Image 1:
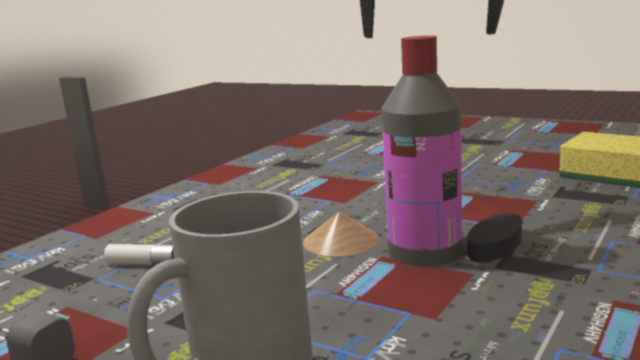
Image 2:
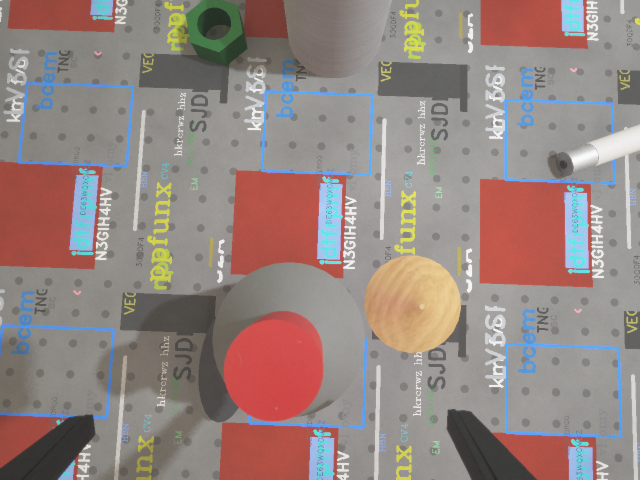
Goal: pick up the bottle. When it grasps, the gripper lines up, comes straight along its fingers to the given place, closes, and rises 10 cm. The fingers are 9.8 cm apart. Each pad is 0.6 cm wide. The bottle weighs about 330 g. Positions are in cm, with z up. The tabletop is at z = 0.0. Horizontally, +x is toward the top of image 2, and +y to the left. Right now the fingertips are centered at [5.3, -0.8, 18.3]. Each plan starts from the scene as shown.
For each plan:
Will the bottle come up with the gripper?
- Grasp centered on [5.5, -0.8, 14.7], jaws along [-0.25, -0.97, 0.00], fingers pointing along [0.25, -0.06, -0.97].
No.
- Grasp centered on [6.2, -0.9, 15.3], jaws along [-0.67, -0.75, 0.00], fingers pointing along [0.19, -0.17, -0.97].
Yes.
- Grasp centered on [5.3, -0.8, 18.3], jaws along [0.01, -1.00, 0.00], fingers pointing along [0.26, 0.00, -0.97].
No.
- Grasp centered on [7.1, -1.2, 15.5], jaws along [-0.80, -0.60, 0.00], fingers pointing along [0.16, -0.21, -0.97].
Yes.
